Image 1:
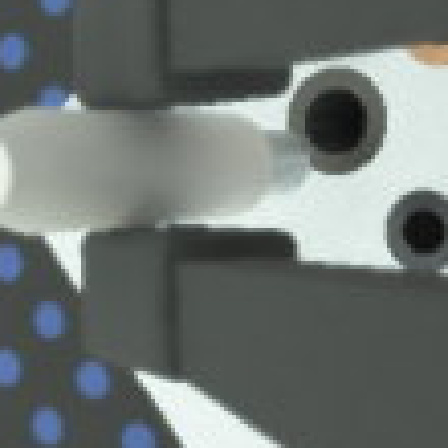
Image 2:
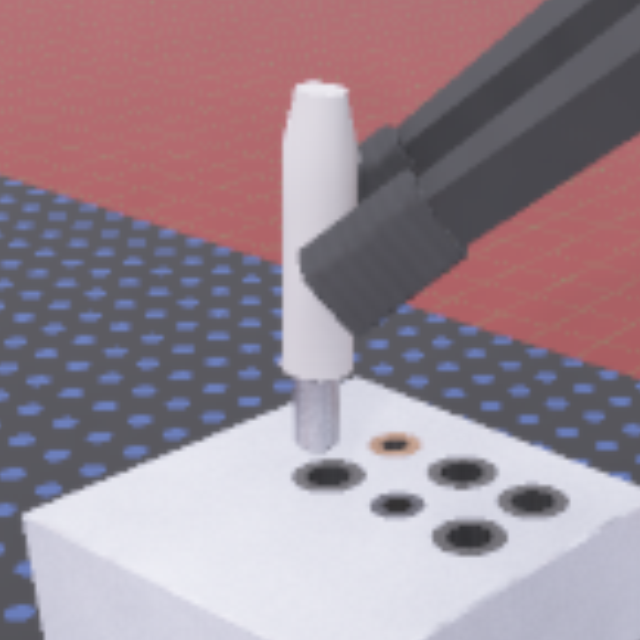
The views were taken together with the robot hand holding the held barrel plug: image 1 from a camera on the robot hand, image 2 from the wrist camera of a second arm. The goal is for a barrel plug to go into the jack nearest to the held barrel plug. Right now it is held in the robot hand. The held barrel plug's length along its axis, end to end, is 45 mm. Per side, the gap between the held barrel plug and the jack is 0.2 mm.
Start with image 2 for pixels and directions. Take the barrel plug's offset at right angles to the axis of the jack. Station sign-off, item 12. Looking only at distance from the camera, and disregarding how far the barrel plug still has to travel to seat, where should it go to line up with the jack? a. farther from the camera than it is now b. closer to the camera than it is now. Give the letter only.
a
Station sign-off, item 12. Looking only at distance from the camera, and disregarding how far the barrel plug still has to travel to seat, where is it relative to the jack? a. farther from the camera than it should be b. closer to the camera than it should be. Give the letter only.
b
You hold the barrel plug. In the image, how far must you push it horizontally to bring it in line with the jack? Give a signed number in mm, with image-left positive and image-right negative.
-1.3 mm
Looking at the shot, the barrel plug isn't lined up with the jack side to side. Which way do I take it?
Right
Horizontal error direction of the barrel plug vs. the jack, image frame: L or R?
L
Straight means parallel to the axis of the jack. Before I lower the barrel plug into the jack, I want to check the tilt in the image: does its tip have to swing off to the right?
Yes
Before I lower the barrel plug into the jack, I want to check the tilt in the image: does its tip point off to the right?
No
